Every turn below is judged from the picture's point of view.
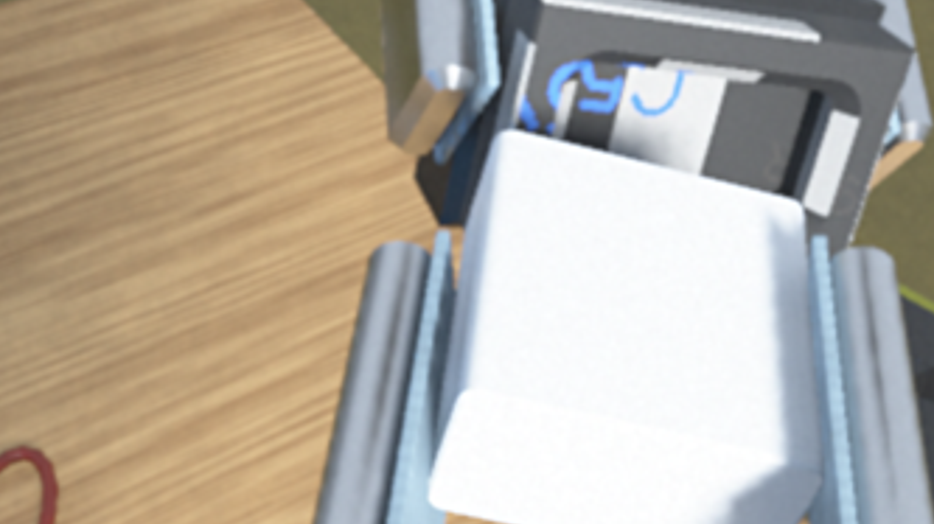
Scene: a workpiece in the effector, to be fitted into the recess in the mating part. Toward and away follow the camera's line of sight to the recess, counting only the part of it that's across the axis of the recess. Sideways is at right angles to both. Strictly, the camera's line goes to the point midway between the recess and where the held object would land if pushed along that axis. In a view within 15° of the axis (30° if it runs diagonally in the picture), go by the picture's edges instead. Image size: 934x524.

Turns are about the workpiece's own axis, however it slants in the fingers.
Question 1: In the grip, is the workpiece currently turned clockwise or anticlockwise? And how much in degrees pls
17.3° clockwise
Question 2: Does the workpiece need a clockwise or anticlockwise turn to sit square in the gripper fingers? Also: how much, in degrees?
17.3° anticlockwise
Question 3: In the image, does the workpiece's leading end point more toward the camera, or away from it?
away
